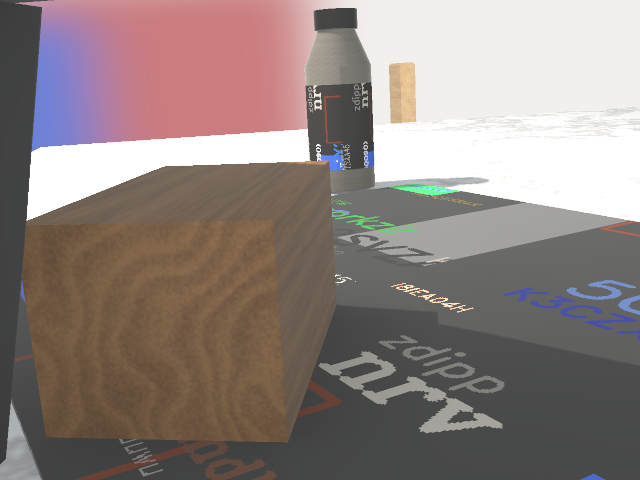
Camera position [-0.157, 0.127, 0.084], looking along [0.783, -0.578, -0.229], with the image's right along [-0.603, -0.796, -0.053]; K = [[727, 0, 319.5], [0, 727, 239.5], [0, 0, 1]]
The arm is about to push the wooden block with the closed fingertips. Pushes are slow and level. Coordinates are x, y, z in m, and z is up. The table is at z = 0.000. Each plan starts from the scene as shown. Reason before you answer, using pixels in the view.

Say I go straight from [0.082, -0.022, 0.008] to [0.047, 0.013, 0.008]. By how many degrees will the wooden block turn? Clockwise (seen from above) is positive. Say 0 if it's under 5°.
Center of mass: [212, 274]
Path: [266, 267] to [235, 308]
Looking along the push, its line passes 0.001 m right of the center of mass.
That leaves almost no lever to turn it.
Answer: 0

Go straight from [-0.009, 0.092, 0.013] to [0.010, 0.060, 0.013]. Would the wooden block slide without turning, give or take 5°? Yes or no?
Center of mass: [212, 274]
Path: [44, 431] to [148, 362]
The line of the push goes through the center of mass.
That leaves almost no lever to turn it.
Answer: Yes

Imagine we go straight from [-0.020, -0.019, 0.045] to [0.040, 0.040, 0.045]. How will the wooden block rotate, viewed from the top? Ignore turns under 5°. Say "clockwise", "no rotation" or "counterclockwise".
Center of mass: [212, 274]
Path: [448, 205] to [159, 212]
The line of the push goes through the center of mass.
That leaves almost no lever to turn it.
Answer: no rotation

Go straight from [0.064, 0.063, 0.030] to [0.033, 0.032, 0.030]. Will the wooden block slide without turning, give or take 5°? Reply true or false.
Center of mass: [212, 274]
Path: [61, 264] to [197, 262]
Looking along the push, its line passes 0.001 m left of the center of mass.
That leaves almost no lever to turn it.
Answer: true
